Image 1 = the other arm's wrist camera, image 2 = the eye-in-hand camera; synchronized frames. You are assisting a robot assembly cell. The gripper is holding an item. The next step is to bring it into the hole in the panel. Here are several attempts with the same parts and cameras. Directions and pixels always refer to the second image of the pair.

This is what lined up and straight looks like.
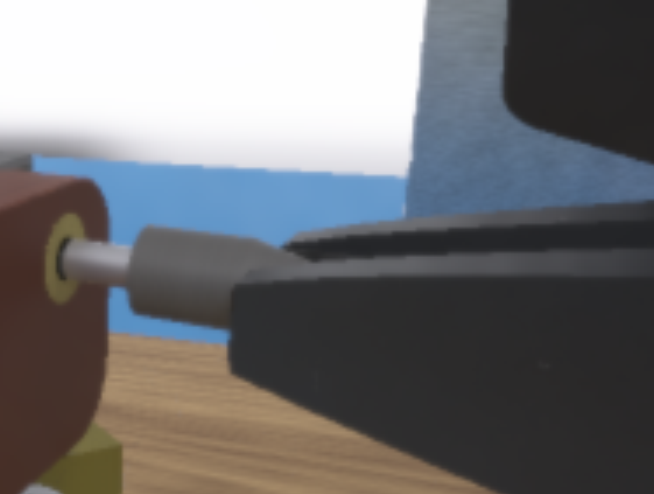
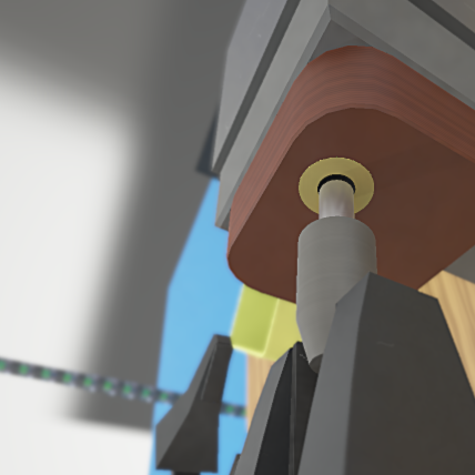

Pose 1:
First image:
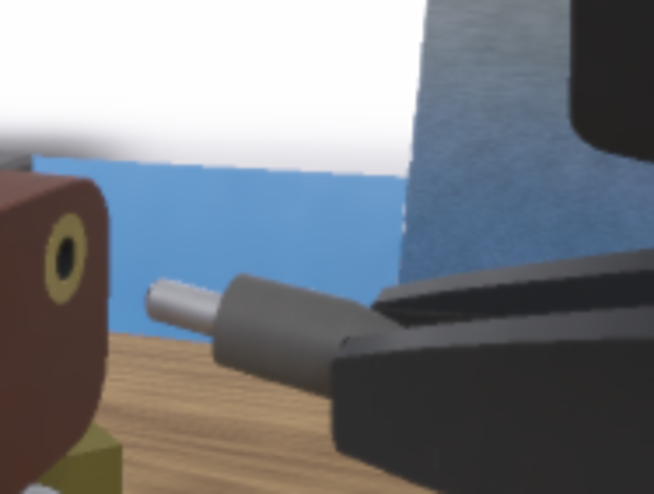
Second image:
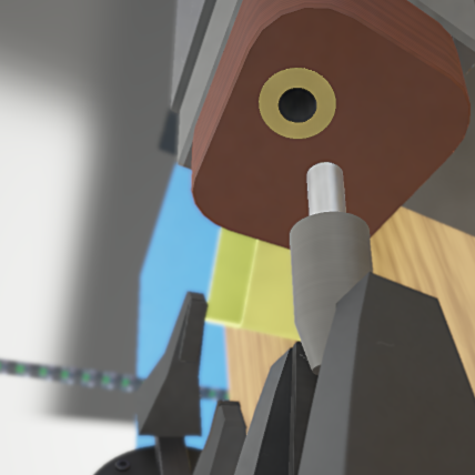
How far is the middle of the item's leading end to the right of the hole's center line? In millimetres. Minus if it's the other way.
3
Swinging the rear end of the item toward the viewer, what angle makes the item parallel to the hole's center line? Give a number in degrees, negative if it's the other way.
7
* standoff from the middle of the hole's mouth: 12 mm

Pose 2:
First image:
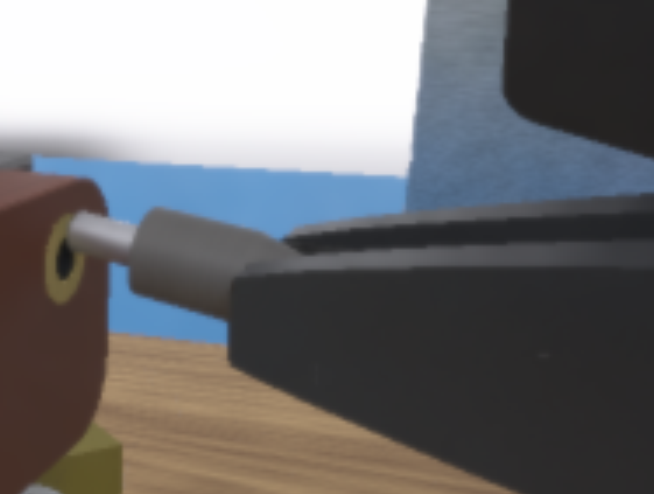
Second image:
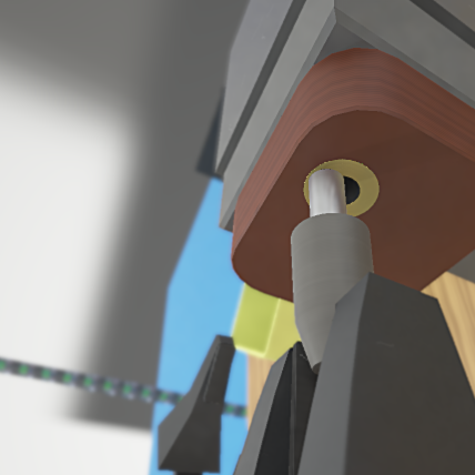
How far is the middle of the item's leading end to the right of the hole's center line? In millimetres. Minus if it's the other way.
-2
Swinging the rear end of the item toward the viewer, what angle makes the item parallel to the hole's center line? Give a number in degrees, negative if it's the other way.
6
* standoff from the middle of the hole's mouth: 0 mm

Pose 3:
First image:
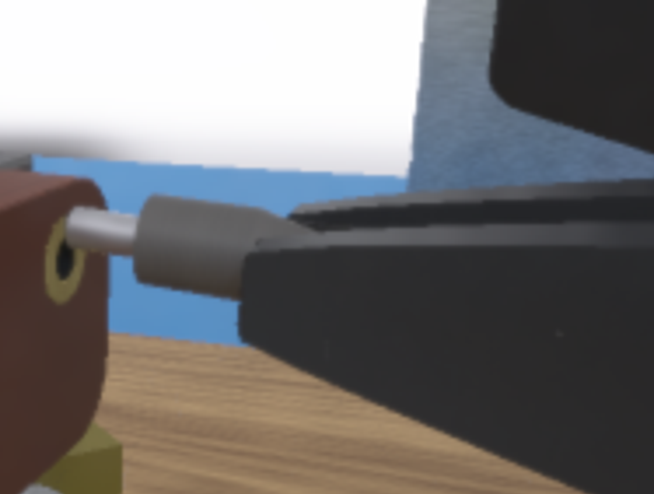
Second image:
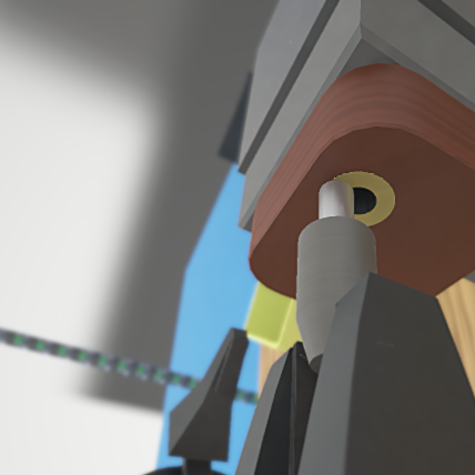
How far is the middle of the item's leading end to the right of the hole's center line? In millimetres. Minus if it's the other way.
-4
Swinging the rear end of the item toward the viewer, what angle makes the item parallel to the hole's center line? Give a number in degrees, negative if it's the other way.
-1
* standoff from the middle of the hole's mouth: 0 mm

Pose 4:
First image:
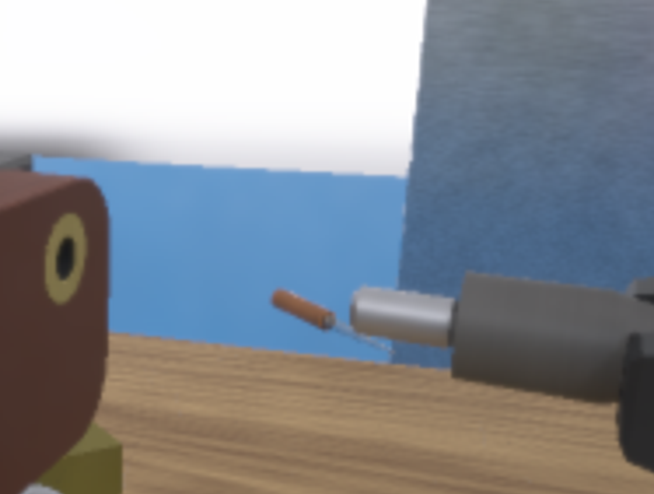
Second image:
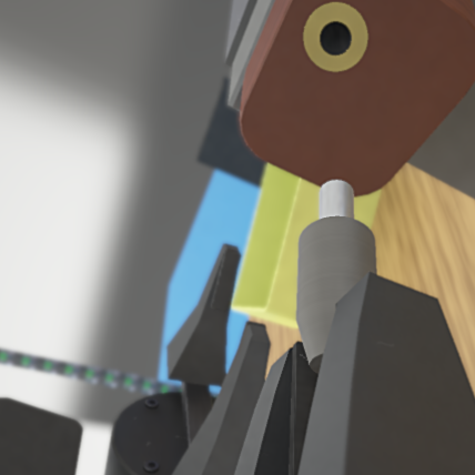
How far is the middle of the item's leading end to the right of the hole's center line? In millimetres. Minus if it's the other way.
0
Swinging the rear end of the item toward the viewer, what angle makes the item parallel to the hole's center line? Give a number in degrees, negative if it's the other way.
0
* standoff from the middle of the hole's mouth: 37 mm
